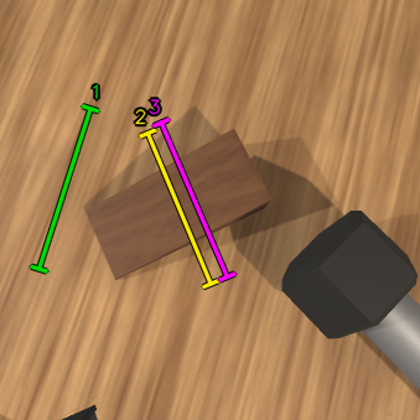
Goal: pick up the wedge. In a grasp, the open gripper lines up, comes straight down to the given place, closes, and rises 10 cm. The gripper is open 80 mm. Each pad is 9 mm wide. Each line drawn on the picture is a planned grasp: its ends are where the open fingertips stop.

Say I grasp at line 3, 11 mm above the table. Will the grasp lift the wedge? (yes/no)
yes
